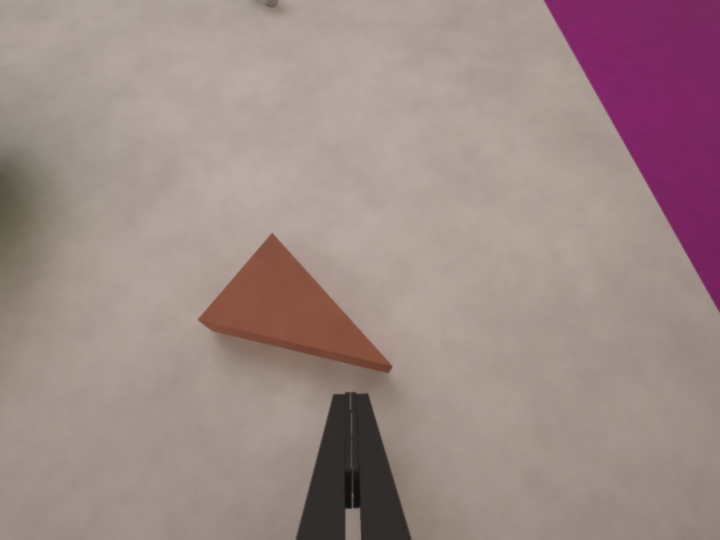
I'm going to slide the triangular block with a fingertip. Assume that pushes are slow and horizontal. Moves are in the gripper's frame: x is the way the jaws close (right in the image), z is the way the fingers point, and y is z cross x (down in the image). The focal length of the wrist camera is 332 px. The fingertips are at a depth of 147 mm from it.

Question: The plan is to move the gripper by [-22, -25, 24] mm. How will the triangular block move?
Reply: It slides, and turns counterclockwise by about 15° (seen from above).

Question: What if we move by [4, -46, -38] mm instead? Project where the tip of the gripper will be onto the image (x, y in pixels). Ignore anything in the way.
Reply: [364, 363]

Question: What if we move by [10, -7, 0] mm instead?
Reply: [374, 393]

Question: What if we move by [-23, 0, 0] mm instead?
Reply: [297, 409]
